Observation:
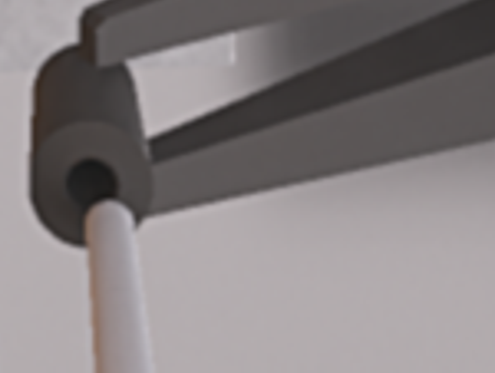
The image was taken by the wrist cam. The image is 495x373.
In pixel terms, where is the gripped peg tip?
(109, 226)

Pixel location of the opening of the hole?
(90, 185)

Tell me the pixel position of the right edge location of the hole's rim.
(115, 183)

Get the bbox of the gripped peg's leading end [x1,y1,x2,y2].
[85, 202, 133, 250]

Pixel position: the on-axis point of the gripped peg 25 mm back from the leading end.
(121, 351)

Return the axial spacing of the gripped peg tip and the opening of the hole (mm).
1.1 mm

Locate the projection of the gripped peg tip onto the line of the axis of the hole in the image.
(90, 189)

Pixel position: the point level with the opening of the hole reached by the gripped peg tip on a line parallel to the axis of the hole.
(109, 221)

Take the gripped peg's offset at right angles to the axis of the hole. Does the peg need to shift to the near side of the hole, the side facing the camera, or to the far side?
near
